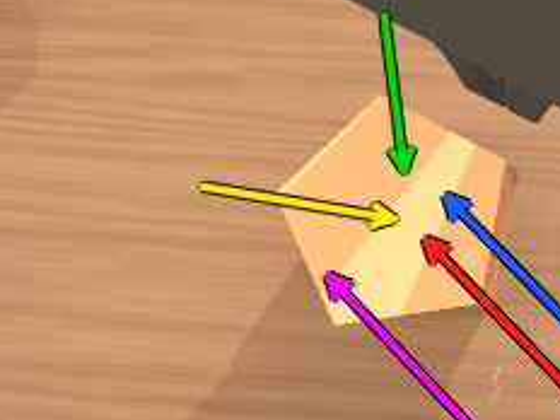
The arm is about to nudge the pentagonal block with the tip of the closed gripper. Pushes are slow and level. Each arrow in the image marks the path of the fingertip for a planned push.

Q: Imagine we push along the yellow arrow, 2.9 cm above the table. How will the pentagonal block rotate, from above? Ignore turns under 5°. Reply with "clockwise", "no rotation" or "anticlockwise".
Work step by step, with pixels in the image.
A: The push goes from (203, 186) to (393, 218).
In the image, it goes mostly right.
The center of mass is at (412, 222). Projected to the push's height, it's at (406, 220).
The push's line passes through the center of mass.
Pushing right, through the center of mass, slides it with almost no turn.
Answer: no rotation
